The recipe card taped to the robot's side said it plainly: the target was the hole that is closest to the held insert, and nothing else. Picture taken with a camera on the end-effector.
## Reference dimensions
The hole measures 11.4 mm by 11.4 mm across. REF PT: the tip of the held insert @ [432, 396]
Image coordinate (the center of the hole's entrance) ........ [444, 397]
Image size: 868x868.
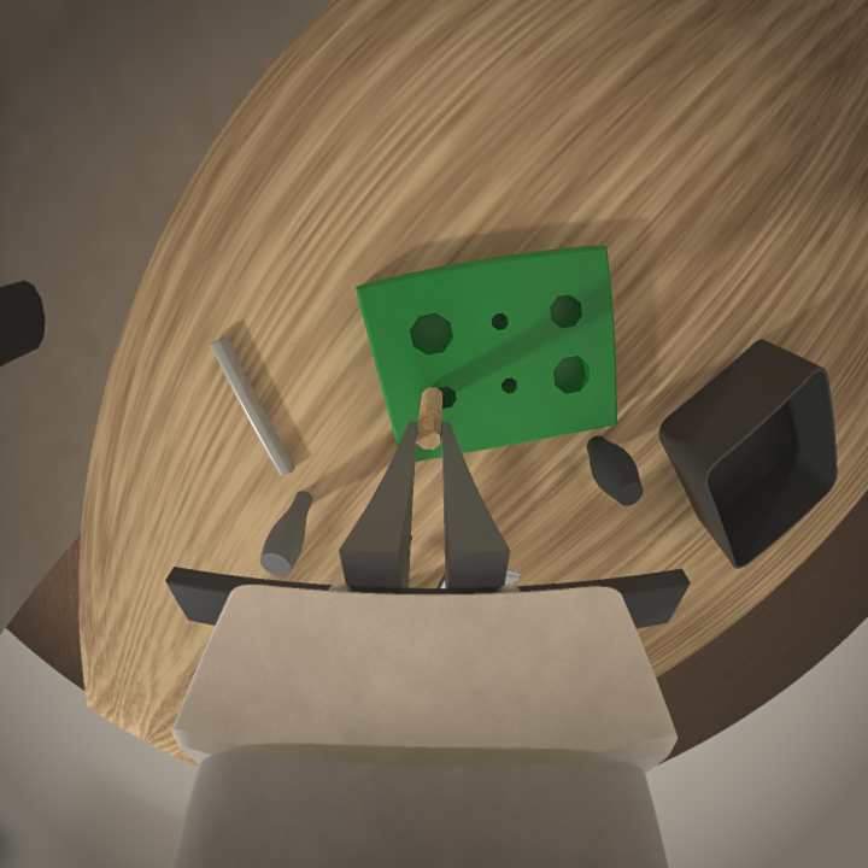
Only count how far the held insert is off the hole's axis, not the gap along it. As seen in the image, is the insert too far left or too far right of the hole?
Too far left

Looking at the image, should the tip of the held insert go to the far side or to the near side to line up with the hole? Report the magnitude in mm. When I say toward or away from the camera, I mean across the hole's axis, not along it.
1.9 mm to the far side

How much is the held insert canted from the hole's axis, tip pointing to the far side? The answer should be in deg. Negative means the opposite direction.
-6

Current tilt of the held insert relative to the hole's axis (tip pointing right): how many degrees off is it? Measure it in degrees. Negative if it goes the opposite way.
2

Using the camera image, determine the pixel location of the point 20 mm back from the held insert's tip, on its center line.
[430, 417]

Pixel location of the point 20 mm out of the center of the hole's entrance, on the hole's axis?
[445, 413]

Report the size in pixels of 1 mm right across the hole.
2.0

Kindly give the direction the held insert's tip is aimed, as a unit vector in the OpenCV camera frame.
[0.04, -0.55, 0.84]

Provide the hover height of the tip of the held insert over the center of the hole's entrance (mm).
2.5

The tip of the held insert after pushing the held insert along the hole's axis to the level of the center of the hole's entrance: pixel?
[432, 394]
